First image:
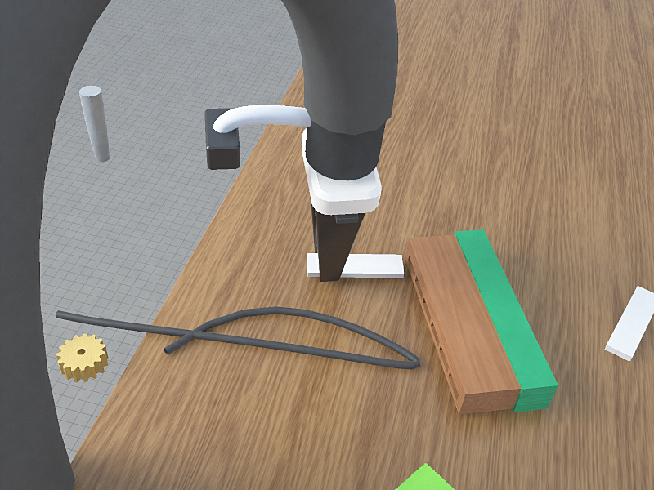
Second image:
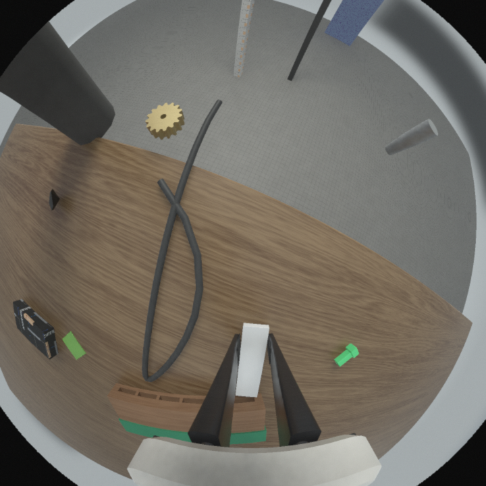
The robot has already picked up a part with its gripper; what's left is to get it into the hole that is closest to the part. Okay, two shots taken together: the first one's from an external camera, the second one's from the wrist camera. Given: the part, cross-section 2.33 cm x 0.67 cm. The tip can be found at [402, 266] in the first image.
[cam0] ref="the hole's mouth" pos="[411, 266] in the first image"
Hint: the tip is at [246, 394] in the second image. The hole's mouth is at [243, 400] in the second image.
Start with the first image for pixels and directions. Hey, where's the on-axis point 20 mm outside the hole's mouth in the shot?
[391, 268]
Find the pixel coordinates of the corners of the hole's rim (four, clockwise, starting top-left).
[409, 255], [415, 272], [414, 278], [408, 260]
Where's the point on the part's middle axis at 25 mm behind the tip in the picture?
[376, 265]
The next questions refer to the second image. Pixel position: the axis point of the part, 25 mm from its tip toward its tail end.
[248, 379]
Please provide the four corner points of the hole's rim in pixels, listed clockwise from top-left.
[232, 398], [253, 396], [254, 401], [232, 403]
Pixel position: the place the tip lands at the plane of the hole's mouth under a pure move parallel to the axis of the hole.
[246, 398]
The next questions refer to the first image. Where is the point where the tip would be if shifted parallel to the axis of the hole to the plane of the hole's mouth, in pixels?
[410, 265]
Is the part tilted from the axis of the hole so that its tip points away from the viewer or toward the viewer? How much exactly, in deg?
5° toward
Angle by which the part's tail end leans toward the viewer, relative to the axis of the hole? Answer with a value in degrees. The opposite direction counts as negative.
-5
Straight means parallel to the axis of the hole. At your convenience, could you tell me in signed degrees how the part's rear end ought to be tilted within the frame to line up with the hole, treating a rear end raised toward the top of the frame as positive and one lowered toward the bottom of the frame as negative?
-5°
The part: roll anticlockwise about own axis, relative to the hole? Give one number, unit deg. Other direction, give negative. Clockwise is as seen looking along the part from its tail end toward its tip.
-8
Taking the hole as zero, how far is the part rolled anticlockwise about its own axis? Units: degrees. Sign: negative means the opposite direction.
-8
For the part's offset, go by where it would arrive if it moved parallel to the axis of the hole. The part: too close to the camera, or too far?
Too far
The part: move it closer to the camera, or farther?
Closer
